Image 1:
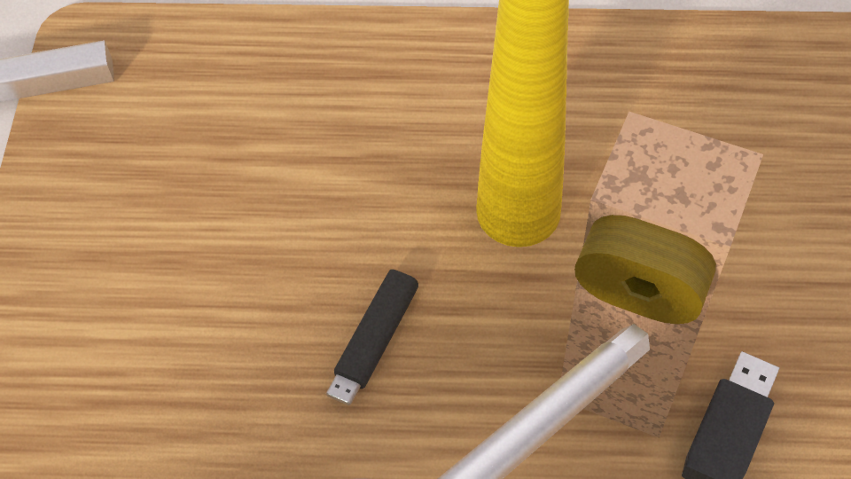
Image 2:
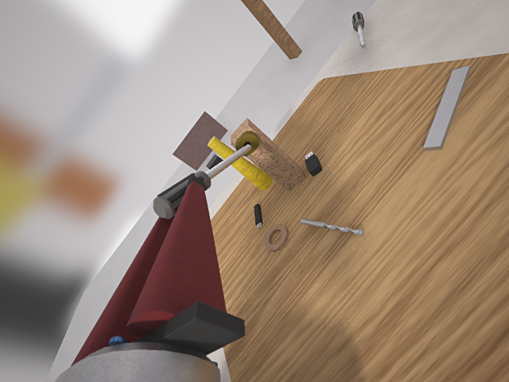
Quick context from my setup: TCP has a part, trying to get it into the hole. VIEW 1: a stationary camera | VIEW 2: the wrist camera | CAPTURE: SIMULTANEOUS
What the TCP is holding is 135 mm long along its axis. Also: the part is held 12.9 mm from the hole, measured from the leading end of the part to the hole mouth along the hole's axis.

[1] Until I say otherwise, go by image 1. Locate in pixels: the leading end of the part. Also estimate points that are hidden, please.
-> [636, 338]
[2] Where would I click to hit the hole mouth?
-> [641, 289]
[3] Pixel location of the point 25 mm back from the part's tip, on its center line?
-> [574, 390]
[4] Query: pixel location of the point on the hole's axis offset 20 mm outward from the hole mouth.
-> [611, 365]
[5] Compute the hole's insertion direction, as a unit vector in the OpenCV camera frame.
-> [0.40, -0.79, 0.47]
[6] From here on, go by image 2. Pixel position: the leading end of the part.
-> [248, 147]
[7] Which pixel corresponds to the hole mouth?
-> [247, 144]
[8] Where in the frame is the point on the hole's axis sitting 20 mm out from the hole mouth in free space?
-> [248, 152]
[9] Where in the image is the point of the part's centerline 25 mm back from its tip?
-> [238, 155]
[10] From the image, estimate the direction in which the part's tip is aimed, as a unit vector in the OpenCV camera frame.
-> [0.44, -0.47, 0.76]
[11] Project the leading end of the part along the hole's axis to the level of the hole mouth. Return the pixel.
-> [248, 142]
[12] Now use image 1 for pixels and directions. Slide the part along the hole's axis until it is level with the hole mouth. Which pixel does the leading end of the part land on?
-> [655, 290]
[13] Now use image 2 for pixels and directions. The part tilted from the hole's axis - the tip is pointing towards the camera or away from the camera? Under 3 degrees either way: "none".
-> away
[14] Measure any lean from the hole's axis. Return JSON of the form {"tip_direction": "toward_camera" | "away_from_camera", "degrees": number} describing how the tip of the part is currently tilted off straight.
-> {"tip_direction": "away_from_camera", "degrees": 10.3}
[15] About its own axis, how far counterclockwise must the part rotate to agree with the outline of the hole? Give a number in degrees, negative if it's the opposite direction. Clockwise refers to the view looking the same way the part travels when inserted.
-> 2.4
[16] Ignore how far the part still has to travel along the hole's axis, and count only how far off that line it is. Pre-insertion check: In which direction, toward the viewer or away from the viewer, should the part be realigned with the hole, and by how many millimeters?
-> Away from the viewer, 3 mm
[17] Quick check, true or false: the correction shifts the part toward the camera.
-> False
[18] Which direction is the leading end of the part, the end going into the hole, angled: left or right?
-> right
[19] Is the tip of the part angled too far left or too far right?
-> Too far right
